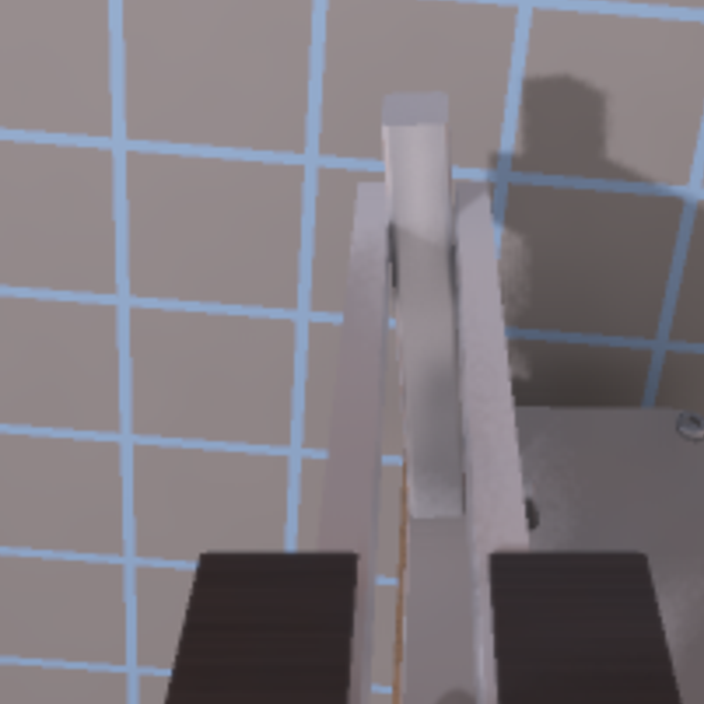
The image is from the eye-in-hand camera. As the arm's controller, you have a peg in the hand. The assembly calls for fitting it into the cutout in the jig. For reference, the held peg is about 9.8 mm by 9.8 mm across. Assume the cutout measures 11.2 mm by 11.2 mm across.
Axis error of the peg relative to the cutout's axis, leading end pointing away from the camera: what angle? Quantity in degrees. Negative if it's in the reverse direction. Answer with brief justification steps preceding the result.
Leading end at (437, 492)
50 mm back along its center line: (423, 255)
If it were straight, that would be at (438, 254)
The difference has a component of 1.1 px nearer to the camera
At about 4.02 px/mm, that's 1.1 / 4.02 = 0.3 mm
Its back end leans asin(0.3 / 50) = 0° that way
Final answer: 0
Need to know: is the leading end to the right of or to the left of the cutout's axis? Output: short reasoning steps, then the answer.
Leading end at (437, 492), cutout at (505, 502)
Gap along the axis ≈ 1.7 mm
Pushed straight in, it lands at (437, 499)
Its miss has a component of 68.6 px to the left
Scale that way ≈ 5.71 px/mm
Offset = 68.6 / 5.71 = 12.0 mm
Final answer: Left
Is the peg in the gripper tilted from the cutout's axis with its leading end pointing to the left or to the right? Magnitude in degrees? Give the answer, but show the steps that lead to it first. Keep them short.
Leading end at (437, 492)
50 mm back along its center line: (423, 255)
If it were straight, that would be at (438, 254)
The difference has a component of 14.9 px to the left
At about 6.35 px/mm, that's 14.9 / 6.35 = 2.3 mm
Its back end leans asin(2.3 / 50) = 3° that way, so its leading end points to the right
Final answer: Right, 3°
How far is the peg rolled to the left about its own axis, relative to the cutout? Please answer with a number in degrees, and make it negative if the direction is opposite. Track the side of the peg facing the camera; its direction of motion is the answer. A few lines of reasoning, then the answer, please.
Across its leading end, its midline runs from (409, 493) to (465, 491)
Matched to the cutout, that would run from (409, 493) to (465, 492)
So it's rolled about 1° to the right
Final answer: -1
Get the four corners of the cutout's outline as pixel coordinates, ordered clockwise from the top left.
(472, 474), (534, 475), (540, 531), (474, 530)
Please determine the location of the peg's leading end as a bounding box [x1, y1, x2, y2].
[408, 468, 466, 518]
